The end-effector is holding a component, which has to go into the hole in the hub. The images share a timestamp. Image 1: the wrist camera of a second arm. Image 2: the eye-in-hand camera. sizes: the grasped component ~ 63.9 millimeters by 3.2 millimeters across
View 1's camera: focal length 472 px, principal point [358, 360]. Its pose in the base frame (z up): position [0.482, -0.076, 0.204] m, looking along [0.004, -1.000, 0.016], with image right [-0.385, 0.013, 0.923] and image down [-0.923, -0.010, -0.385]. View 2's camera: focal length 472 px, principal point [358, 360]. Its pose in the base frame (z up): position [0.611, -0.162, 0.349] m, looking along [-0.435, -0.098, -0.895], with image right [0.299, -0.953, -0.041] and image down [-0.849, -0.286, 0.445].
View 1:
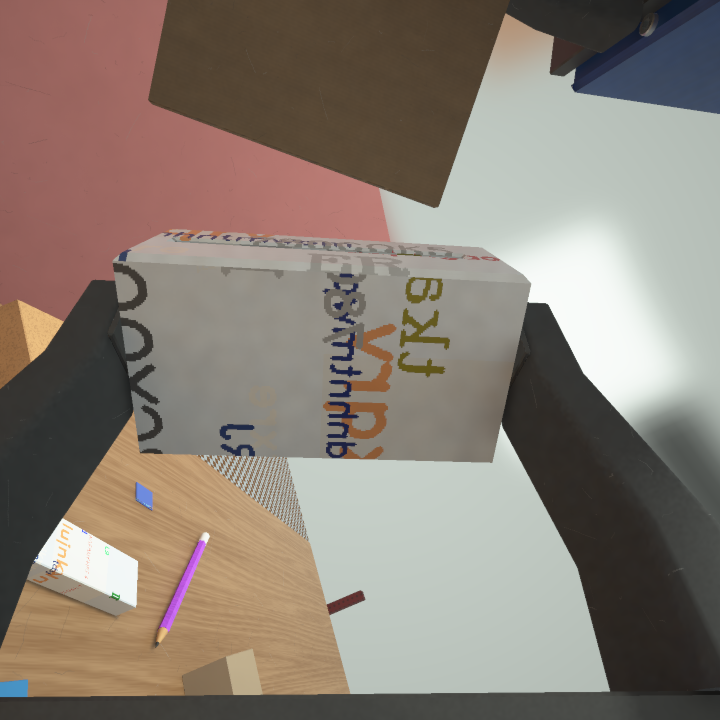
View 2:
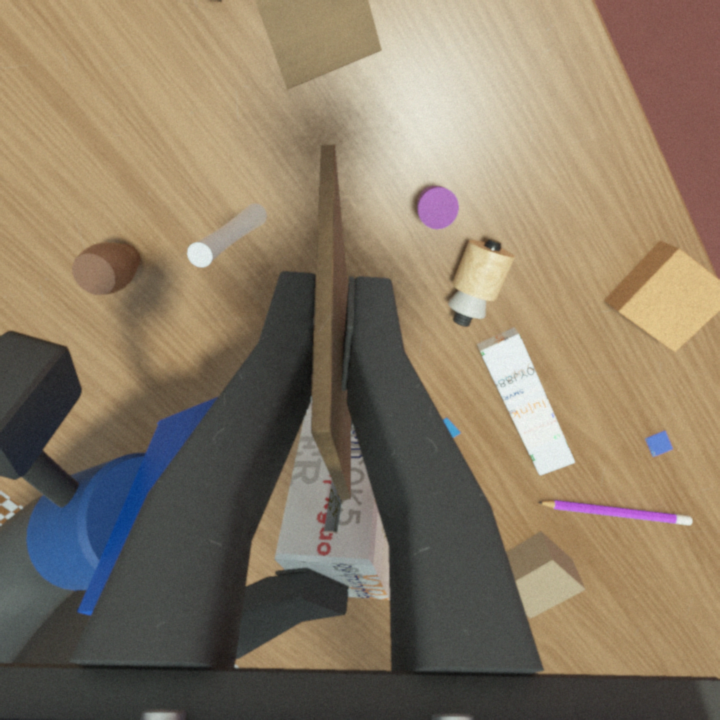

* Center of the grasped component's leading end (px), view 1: [303, 159]
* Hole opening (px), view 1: [322, 247]
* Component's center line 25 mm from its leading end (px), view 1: [337, 34]
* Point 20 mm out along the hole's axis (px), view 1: [325, 150]
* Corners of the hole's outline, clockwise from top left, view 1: [169, 240], [176, 237], [461, 254], [466, 258]
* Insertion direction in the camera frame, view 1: [-0.07, 0.91, 0.40]
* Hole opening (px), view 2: [343, 441]
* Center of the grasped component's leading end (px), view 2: [346, 403]
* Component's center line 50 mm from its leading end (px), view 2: [335, 336]
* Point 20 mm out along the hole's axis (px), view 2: [331, 411]
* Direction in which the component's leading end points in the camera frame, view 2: [0.03, 0.41, 0.91]
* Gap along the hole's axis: 18.0 mm
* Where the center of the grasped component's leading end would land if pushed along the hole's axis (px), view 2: [355, 430]
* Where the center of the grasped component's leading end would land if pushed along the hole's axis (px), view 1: [302, 243]
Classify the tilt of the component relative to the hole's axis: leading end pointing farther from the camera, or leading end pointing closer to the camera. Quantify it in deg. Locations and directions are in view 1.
Closer, 9°
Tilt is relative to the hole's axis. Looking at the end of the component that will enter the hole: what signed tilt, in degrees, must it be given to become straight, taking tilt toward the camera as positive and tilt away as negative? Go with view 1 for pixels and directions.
-9°
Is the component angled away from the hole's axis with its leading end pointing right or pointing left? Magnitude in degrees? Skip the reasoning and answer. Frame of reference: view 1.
Left, 15°
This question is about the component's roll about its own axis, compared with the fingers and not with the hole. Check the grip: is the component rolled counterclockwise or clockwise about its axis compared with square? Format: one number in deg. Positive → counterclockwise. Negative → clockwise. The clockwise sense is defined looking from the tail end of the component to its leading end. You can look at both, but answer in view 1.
2
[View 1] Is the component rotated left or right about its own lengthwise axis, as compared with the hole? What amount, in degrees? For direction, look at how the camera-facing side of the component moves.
Right, 5°
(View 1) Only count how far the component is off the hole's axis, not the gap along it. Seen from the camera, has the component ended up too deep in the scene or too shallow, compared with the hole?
Too deep
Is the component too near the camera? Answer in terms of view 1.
No
